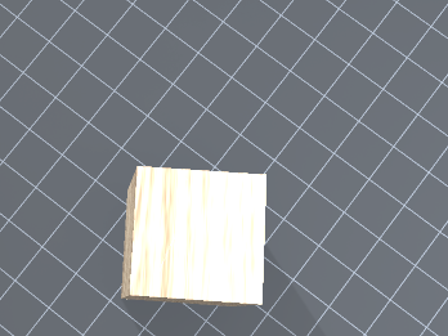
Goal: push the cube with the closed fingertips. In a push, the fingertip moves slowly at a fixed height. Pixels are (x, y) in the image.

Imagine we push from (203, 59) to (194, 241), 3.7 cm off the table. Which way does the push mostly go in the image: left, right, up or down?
down

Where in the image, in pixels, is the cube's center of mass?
(187, 241)

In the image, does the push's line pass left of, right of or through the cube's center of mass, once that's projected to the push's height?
Through it

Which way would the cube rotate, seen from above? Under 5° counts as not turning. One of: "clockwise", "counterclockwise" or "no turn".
no turn
